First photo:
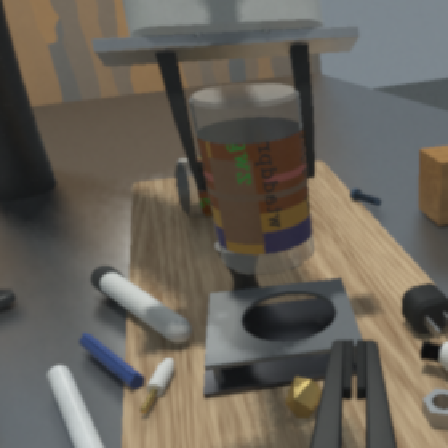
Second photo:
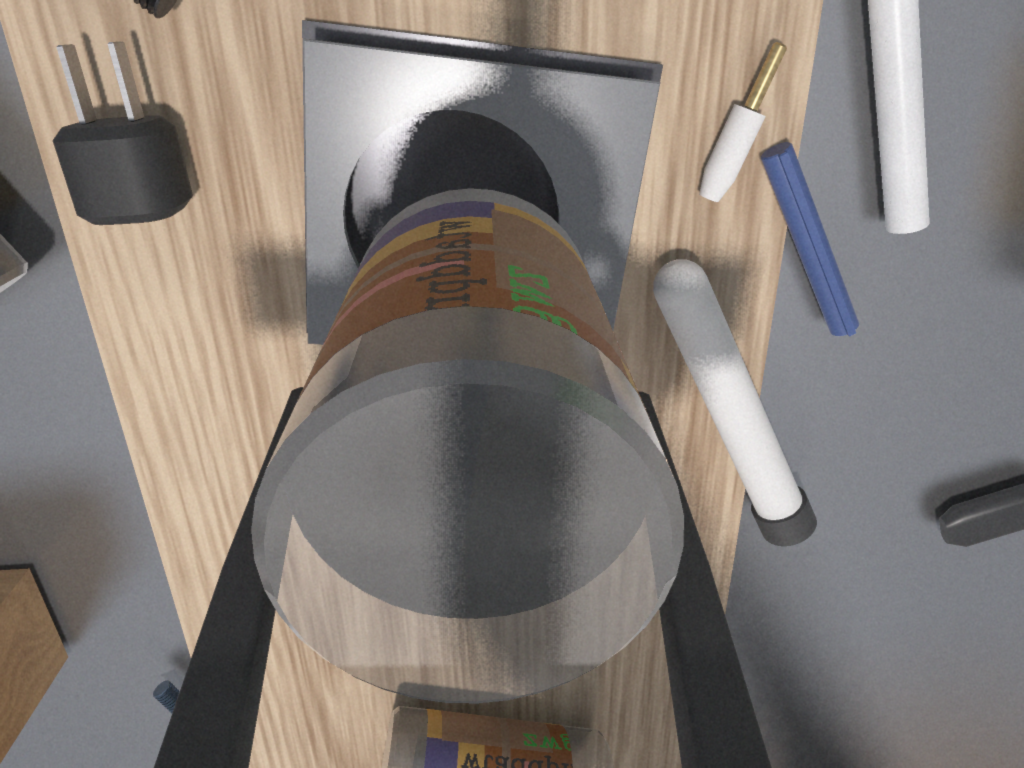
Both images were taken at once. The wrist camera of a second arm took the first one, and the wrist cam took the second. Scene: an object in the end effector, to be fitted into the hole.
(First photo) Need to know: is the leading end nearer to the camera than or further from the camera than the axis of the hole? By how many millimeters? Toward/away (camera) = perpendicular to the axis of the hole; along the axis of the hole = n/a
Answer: 8.1 mm further
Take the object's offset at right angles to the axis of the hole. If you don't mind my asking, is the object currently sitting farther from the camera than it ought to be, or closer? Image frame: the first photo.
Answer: farther
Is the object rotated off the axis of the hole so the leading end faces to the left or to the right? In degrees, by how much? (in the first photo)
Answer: 0 degrees
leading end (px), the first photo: (269, 254)
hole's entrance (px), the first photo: (289, 314)
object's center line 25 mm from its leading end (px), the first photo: (263, 215)
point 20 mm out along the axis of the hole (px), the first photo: (285, 287)
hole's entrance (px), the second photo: (452, 224)
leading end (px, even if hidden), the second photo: (474, 304)
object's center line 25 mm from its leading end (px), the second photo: (473, 347)
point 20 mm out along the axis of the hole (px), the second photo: (449, 244)
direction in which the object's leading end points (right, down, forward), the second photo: [-0.04, -0.46, 0.89]
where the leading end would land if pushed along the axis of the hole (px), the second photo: (475, 255)
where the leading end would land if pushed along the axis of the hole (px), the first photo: (277, 309)
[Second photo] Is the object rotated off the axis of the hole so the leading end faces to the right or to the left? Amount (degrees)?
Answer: 0 degrees
